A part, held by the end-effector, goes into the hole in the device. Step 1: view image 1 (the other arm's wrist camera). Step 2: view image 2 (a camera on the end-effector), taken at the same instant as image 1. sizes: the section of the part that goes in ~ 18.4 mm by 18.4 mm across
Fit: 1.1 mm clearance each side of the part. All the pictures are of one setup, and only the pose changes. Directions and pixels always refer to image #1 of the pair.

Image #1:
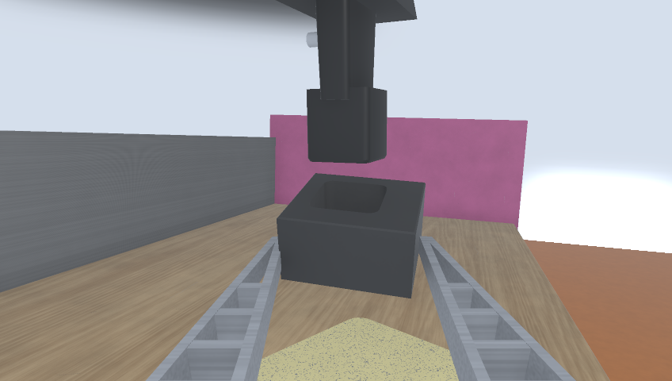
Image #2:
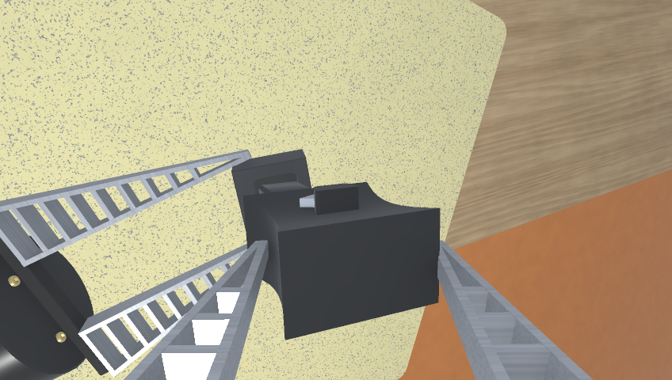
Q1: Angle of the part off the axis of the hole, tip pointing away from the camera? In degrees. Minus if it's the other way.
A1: -14

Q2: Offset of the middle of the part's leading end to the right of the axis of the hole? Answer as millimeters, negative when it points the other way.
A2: -0.3

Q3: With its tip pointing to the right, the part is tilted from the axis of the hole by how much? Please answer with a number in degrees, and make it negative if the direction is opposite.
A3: 0

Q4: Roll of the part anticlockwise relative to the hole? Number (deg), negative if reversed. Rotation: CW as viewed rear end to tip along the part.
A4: -8

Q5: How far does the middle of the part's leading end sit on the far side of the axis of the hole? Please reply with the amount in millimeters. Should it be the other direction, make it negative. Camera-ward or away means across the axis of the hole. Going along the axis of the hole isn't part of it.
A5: 0.4

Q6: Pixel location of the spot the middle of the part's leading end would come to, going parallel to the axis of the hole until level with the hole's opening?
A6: [348, 195]

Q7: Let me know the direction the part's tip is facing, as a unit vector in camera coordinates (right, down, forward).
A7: [0.01, 0.98, 0.17]

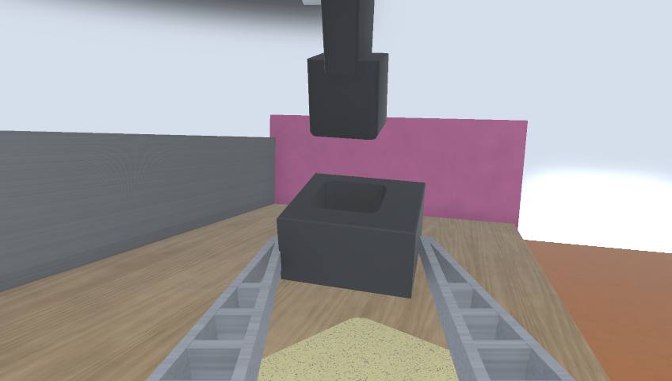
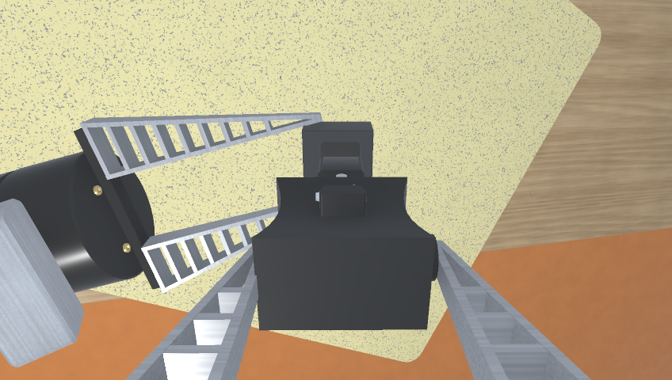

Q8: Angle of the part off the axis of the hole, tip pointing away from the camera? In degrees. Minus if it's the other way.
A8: 0

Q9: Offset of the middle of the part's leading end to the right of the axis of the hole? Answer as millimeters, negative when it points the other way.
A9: 0.0

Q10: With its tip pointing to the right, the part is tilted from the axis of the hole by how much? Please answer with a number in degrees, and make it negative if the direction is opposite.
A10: 0

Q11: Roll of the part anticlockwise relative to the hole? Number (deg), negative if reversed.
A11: 0

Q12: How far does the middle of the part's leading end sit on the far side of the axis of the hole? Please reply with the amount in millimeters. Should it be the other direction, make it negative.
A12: 0.0

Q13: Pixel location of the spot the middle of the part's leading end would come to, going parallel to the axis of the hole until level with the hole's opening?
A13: [349, 195]

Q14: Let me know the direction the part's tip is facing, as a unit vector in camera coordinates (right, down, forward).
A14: [0.01, 0.91, 0.41]

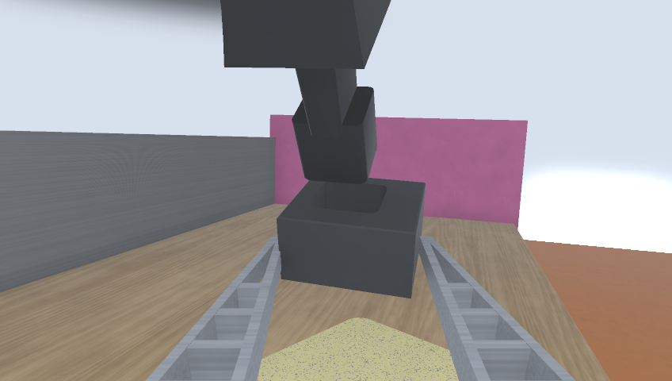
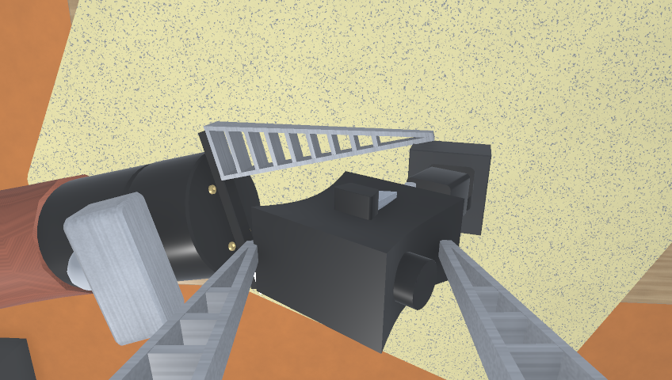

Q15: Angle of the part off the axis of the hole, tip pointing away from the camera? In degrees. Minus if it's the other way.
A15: 19

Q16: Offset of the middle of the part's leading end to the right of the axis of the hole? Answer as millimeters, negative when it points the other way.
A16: -2.2

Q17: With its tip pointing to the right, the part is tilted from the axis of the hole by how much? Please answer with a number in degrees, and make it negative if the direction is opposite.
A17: 6

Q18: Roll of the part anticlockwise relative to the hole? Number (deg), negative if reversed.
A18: 0

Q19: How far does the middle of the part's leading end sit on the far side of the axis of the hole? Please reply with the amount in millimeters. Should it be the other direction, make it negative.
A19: 0.5

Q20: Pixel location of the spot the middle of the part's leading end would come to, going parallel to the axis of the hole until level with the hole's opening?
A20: [342, 194]

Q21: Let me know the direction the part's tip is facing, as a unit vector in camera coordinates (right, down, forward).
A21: [0.11, 0.72, 0.68]
